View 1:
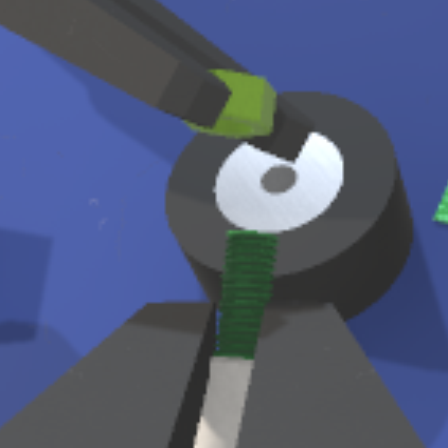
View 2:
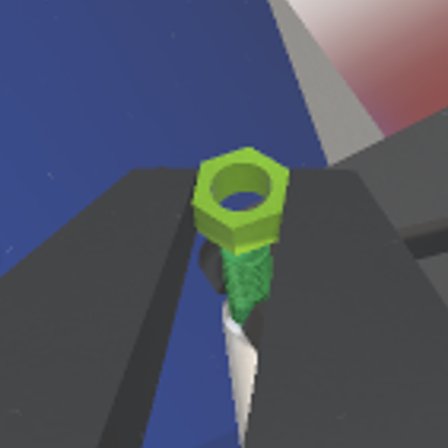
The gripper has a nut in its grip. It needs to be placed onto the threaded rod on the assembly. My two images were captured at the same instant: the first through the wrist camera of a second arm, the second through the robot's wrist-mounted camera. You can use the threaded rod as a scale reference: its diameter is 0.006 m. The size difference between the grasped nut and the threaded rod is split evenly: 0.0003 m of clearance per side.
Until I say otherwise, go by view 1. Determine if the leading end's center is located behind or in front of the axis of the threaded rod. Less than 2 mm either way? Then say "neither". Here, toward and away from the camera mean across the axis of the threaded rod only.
Behind
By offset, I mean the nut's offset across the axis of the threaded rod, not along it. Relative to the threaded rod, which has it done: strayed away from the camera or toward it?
away
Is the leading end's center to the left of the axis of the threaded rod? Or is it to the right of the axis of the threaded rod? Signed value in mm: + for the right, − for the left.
-4.5
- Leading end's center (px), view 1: (224, 126)
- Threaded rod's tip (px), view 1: (253, 234)
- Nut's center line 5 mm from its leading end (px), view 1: (229, 84)
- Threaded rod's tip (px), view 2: (245, 244)
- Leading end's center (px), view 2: (244, 215)
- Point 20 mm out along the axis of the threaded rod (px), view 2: (233, 135)
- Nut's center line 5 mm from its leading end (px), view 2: (241, 187)
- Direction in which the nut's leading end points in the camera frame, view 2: [0.02, 0.65, 0.76]
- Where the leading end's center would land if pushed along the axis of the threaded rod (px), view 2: (251, 280)
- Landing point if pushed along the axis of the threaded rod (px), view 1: (212, 233)
